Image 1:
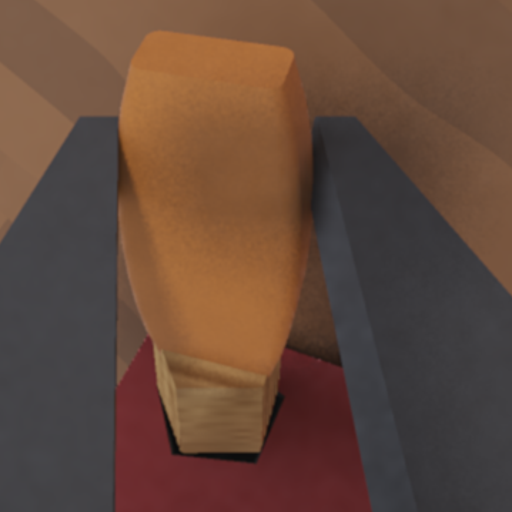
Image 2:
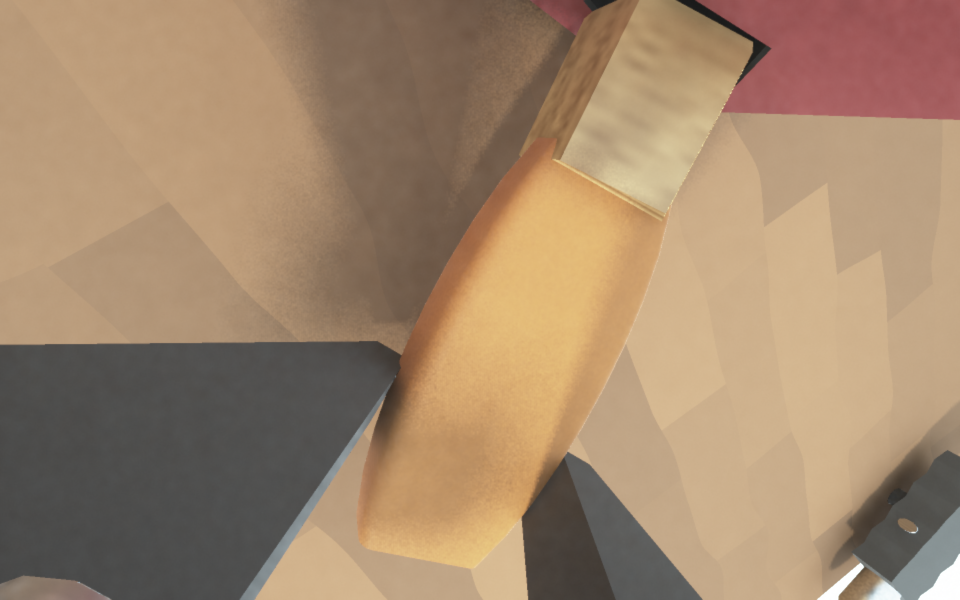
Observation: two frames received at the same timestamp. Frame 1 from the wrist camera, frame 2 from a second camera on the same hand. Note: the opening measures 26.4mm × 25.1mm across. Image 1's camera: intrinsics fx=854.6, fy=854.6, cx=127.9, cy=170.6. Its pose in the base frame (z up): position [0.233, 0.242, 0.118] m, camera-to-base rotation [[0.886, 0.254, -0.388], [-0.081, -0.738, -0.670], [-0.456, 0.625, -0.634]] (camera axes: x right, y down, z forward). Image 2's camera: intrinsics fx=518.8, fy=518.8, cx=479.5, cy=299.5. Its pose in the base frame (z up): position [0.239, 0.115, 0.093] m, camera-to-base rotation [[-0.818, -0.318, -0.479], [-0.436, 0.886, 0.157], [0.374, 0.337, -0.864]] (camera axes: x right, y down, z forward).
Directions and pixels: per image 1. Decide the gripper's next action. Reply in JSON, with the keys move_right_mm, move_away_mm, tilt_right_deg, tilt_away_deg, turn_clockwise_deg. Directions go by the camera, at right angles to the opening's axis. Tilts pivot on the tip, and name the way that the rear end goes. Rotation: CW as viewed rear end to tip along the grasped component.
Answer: {"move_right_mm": -0.1, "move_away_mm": -0.2, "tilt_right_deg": 0, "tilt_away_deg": 0, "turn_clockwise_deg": 7}

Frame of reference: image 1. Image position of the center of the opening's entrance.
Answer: [218, 408]

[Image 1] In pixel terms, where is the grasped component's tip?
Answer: [218, 407]

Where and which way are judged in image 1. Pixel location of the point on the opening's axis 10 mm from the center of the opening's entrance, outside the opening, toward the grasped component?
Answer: [218, 381]

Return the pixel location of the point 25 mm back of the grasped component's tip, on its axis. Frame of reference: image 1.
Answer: [217, 335]

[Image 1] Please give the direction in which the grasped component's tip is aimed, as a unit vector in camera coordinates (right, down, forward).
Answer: [0.08, 0.74, 0.67]

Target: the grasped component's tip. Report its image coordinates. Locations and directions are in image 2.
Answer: [671, 40]

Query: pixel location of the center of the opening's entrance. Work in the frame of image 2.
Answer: [673, 39]

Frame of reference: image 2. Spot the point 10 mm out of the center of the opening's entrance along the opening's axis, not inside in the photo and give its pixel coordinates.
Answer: [640, 103]

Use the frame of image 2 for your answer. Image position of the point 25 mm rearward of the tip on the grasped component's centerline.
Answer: [592, 196]

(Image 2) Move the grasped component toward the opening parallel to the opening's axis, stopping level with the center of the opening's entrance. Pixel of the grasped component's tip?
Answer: [672, 39]

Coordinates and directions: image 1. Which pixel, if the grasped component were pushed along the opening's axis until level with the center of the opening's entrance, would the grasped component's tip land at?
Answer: [218, 407]
